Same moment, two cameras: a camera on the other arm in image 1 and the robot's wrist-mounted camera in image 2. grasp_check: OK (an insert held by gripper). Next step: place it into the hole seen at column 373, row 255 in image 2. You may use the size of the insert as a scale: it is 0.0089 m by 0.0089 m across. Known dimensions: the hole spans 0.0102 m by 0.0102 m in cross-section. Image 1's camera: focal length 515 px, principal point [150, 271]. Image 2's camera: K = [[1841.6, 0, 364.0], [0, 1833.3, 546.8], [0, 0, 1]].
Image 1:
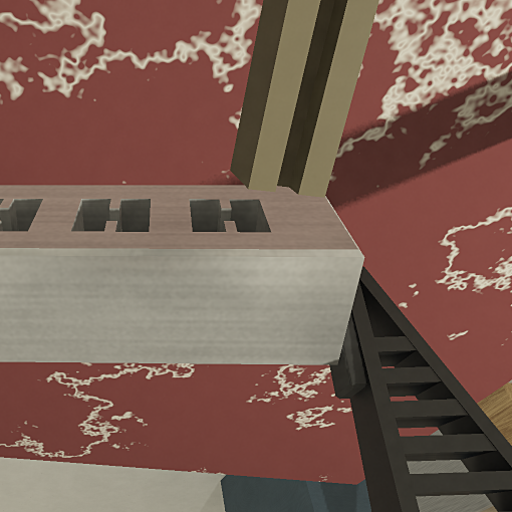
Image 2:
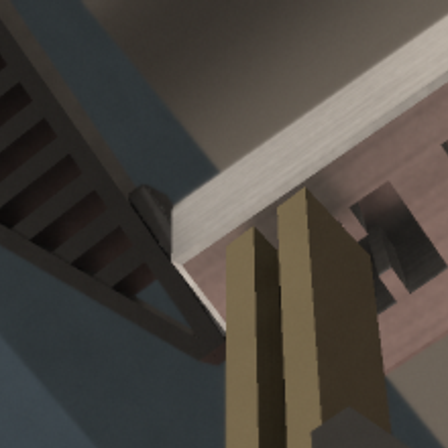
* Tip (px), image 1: [274, 183]
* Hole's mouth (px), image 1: [227, 214]
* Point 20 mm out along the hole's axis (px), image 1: [240, 59]
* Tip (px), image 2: [298, 251]
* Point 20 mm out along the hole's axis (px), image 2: [395, 330]
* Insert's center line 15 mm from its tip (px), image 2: [304, 343]
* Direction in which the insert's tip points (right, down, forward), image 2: [-0.06, -0.63, 0.78]
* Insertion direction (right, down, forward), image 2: [-0.09, -0.45, 0.89]
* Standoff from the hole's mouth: 7 mm
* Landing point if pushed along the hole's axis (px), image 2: [294, 226]
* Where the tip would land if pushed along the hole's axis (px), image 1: [267, 237]

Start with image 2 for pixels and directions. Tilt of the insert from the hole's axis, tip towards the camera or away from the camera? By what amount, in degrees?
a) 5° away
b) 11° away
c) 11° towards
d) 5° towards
c

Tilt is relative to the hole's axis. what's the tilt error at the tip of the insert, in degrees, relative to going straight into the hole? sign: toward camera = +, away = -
+11°

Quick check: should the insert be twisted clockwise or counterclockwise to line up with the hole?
clockwise

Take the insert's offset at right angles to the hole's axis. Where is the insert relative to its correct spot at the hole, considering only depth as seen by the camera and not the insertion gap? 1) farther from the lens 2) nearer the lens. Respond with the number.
2

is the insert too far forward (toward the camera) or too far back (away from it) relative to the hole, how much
too far forward, 4 mm

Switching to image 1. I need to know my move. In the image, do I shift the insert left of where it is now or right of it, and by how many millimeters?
Left of it, 5 mm

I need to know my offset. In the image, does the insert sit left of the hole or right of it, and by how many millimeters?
Right of it, 5 mm
